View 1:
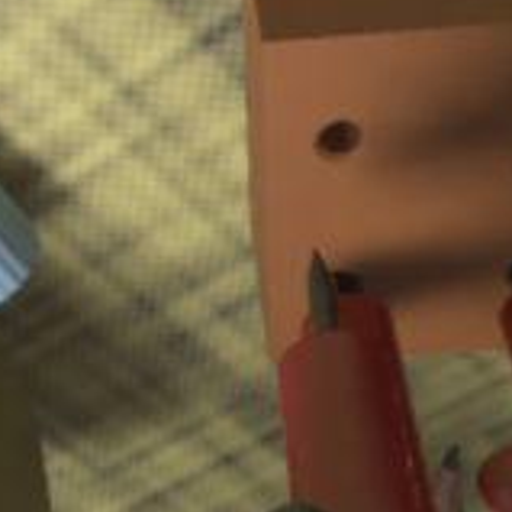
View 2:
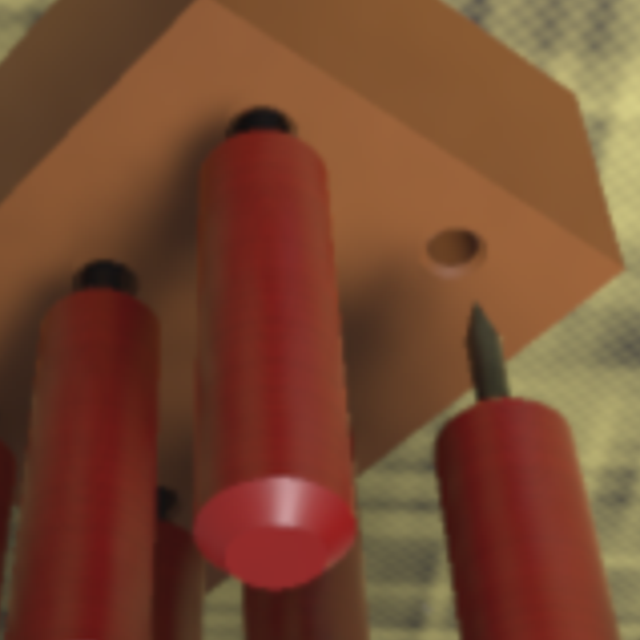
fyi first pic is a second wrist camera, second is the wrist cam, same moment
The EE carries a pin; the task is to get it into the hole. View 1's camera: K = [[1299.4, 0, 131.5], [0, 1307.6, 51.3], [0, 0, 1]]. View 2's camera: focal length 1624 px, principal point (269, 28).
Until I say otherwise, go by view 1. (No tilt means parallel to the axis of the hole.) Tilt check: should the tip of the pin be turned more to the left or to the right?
left
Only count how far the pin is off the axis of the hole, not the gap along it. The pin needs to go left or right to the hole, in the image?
Right
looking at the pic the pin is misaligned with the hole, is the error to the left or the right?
to the left
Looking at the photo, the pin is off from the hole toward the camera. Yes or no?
No
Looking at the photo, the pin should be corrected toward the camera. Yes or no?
Yes
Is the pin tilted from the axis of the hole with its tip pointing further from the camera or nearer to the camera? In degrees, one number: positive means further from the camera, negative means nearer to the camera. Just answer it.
-0.5
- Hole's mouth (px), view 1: (341, 141)
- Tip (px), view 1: (314, 249)
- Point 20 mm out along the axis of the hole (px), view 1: (374, 277)
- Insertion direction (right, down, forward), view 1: [-0.03, -0.59, 0.81]
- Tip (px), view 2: (475, 302)
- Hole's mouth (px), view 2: (454, 253)
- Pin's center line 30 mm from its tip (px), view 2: (535, 616)
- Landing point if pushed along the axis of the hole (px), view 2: (458, 204)
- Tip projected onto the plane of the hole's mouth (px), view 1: (299, 171)
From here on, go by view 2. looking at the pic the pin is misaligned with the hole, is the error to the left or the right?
to the right
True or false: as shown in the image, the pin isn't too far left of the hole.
True
